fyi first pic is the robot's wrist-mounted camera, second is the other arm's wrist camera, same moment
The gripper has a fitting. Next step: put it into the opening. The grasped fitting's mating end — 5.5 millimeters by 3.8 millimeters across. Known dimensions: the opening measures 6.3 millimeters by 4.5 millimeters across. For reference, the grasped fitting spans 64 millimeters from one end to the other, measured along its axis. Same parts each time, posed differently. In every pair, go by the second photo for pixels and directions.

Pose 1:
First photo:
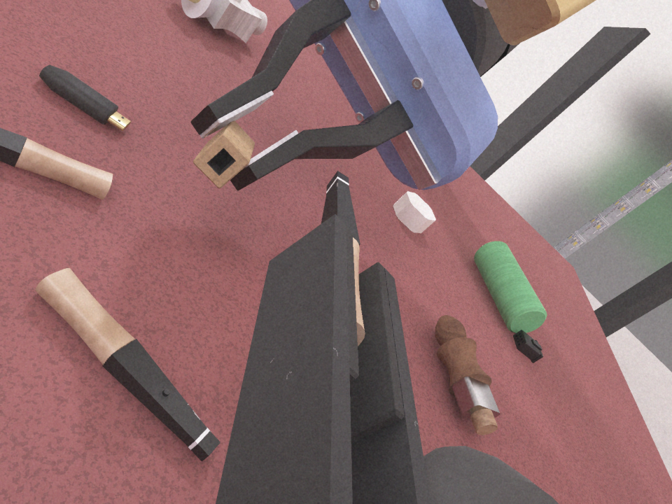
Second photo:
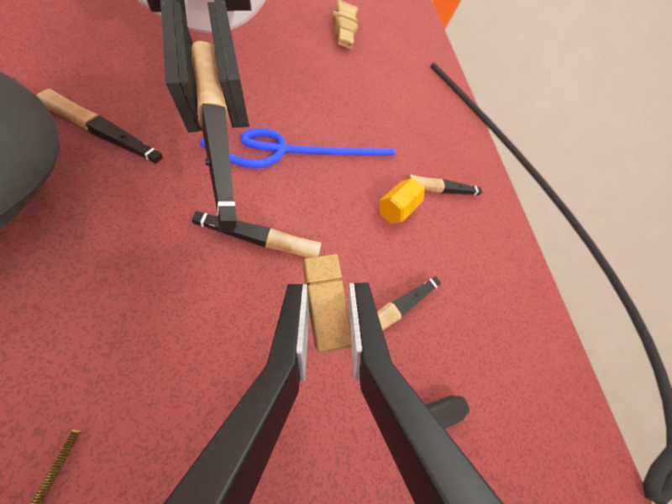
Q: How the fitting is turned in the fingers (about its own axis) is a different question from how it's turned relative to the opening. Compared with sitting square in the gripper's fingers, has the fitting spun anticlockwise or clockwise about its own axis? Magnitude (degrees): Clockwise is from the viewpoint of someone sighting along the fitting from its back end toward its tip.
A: 17.0° anticlockwise

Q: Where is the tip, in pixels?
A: (228, 226)

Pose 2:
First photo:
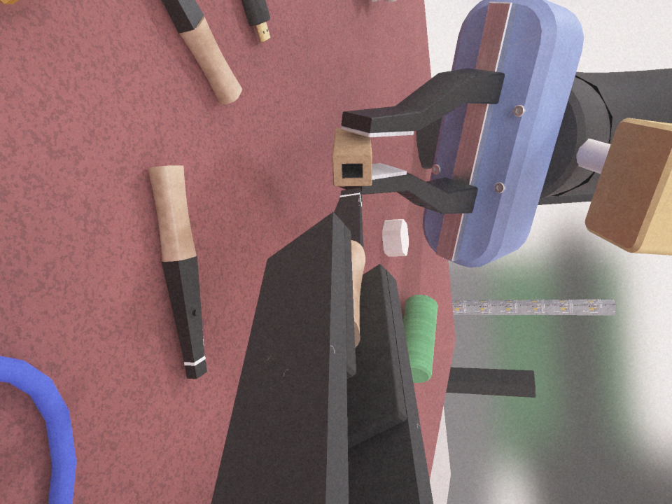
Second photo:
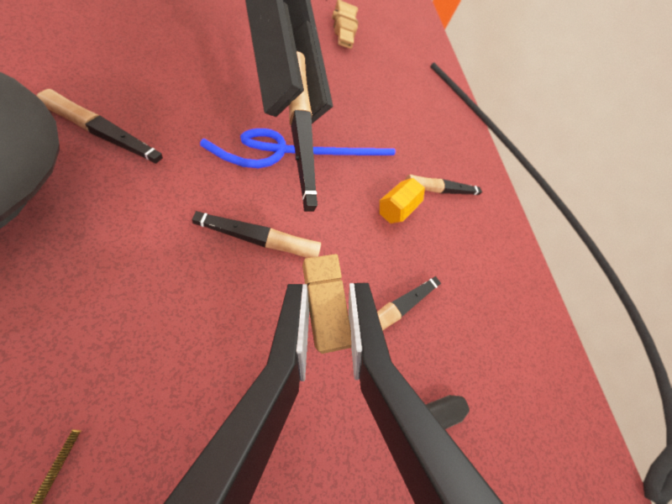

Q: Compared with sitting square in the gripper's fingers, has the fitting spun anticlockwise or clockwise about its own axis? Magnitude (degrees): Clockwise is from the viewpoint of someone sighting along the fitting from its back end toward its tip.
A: 28.2° clockwise

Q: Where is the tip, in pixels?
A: (310, 208)
